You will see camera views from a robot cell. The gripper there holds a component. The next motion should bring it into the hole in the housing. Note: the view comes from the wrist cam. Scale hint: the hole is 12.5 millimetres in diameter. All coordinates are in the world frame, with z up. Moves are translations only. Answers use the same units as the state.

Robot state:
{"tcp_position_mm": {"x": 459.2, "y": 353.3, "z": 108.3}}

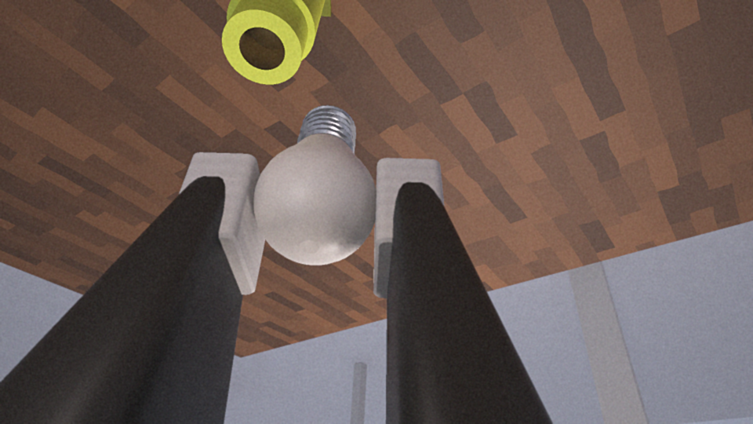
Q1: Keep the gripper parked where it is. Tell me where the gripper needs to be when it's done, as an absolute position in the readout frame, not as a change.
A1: {"x": 459.2, "y": 353.3, "z": 108.3}
